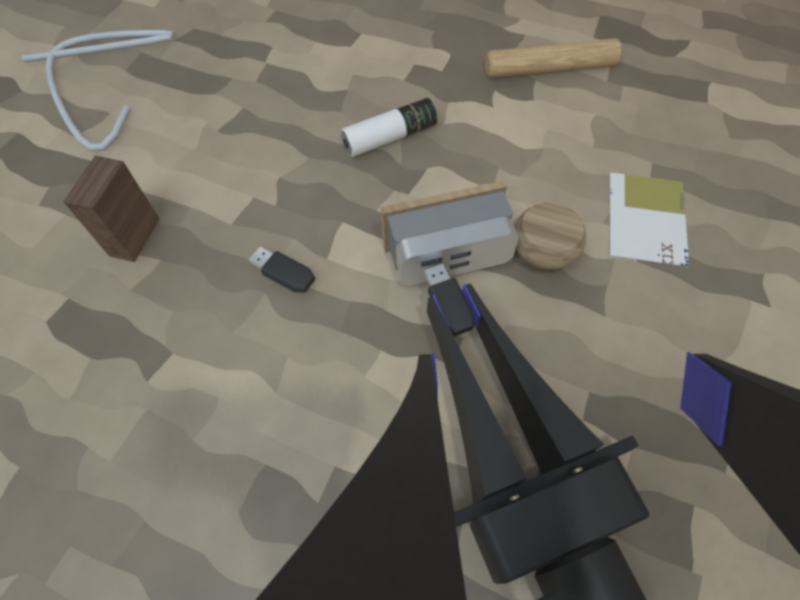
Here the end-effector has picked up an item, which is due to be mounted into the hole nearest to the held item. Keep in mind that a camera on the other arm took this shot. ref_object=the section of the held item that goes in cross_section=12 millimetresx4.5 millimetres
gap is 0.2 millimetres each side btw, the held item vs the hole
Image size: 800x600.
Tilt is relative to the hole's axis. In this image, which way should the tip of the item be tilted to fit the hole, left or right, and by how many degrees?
Right, 6 degrees

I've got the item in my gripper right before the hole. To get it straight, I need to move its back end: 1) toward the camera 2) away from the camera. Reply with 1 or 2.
1

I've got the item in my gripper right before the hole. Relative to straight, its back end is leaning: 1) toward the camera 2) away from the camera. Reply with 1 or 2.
2

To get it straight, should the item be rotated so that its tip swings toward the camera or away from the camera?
Away from the camera
